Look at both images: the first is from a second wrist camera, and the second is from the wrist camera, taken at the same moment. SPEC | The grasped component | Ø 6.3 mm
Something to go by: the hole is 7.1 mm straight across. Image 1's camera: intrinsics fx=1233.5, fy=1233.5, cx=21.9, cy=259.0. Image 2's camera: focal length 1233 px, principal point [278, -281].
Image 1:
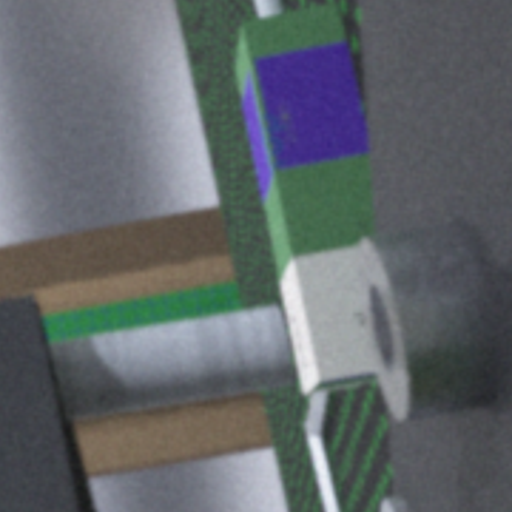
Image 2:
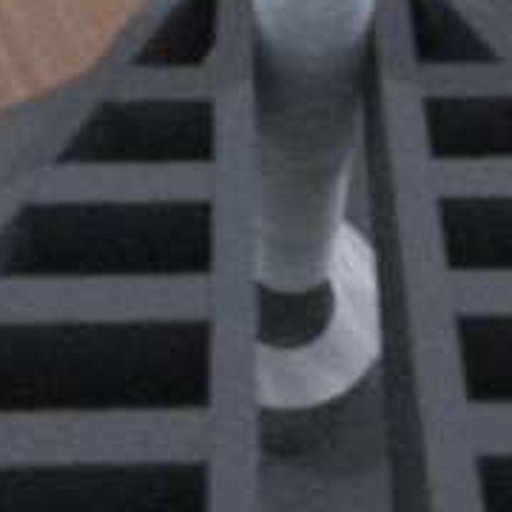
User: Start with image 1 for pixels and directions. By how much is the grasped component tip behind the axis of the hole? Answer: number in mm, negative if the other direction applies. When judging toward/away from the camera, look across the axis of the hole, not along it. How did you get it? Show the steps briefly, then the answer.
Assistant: Image 1: tip at [283, 345], hole at [381, 328]
Image 2: tip at [290, 245], hole at [285, 299]
Let g be the gap along the axis, d the offset away from image 1's camera, and s the offset downward in image 1
s ≈ -0.1 mm
In image 1 it looks 7.5 mm out along the axis: 0.98 g + 0.18 d = 7.5
In image 2 it looks 0.1 mm across the axis (right is positive): -0.94 d - 0.35 s = 0.1
Solving: g = 7.7 mm, d = -0.1 mm
So: -0.1

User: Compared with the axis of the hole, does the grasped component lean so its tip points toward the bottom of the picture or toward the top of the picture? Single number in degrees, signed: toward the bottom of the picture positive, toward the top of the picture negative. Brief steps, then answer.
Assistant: Tip at [283, 345]
10 mm back along its center line: [157, 365]
If it were straight, that would be at [157, 367]
The difference has a component of 1.9 px toward the top of the picture
At about 12.69 px/mm, that's 1.9 / 12.69 = 0.1 mm
Its tail end leans asin(0.1 / 10) = 1° that way, so its tip points toward the bottom of the picture
So: 1

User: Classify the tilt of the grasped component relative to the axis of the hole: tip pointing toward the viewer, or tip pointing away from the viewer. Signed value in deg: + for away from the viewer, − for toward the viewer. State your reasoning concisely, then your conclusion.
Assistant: If it were straight, the grasped component would be seen about 84° from end-on
It's seen about 83° from end-on
Its tail end leans 84 - 83 = 1° toward the viewer, so its tip points away from the viewer
So: 1

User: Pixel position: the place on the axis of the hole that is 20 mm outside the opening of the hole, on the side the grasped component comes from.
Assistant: [128, 373]

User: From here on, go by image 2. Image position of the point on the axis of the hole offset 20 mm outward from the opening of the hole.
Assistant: [293, 146]

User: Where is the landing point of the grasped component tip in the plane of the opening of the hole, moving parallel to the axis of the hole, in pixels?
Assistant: [287, 298]

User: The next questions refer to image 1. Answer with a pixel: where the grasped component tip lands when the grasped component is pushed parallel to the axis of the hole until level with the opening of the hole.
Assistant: [381, 328]
